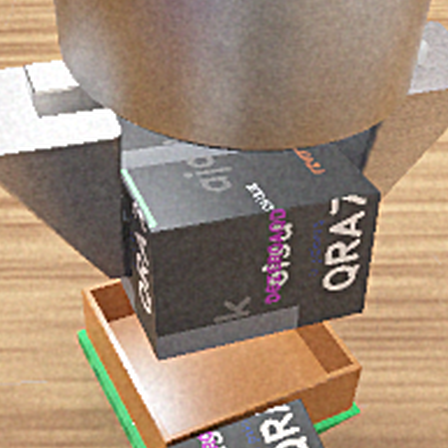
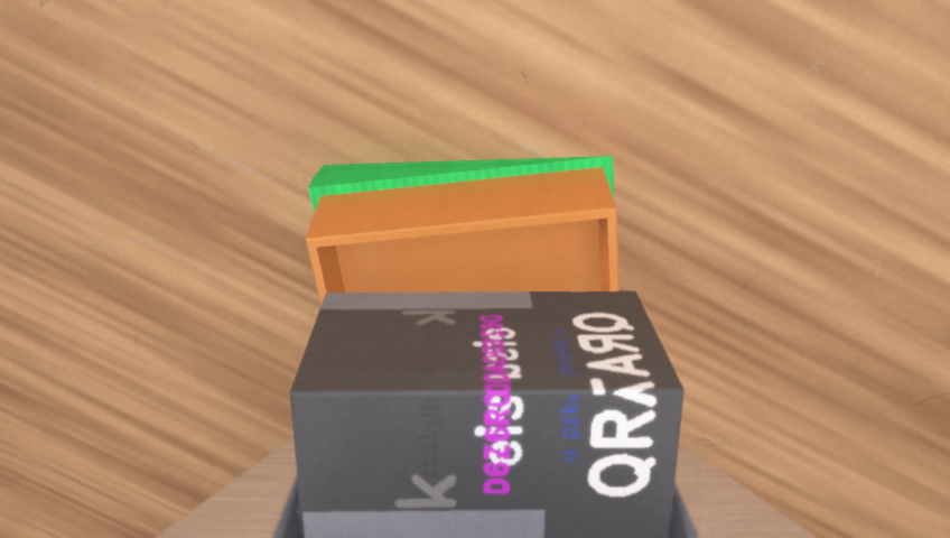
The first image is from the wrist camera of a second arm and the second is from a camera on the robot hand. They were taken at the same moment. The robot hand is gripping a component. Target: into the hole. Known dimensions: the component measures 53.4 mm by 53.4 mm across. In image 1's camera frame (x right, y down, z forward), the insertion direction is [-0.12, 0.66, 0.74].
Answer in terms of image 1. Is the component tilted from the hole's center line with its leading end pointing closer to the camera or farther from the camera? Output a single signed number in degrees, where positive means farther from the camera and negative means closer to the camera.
-8
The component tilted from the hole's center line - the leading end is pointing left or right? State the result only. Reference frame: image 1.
right
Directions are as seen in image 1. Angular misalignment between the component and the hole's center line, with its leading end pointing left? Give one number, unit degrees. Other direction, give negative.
-2
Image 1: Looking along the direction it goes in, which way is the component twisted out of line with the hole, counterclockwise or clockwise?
It's twisted 6° clockwise out of line.
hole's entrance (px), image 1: (219, 326)
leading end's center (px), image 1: (226, 274)
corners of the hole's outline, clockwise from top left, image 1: (89, 290), (260, 240), (353, 363), (169, 435)
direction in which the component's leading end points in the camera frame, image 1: [-0.08, 0.75, 0.66]
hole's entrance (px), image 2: (476, 353)
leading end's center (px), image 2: (480, 425)
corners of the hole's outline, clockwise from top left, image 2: (316, 247), (607, 217), (615, 445), (365, 467)
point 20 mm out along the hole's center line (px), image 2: (477, 414)
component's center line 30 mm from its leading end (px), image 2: (485, 529)
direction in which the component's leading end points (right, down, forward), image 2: [-0.01, -0.37, 0.93]
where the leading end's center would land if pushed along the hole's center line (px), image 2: (479, 357)
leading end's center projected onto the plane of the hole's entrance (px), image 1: (223, 329)
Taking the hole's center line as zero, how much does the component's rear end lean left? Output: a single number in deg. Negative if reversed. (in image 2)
-1
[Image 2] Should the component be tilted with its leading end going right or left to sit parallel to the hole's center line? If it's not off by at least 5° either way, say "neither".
neither
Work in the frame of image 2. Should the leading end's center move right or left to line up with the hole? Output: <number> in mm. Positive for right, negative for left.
-0.6
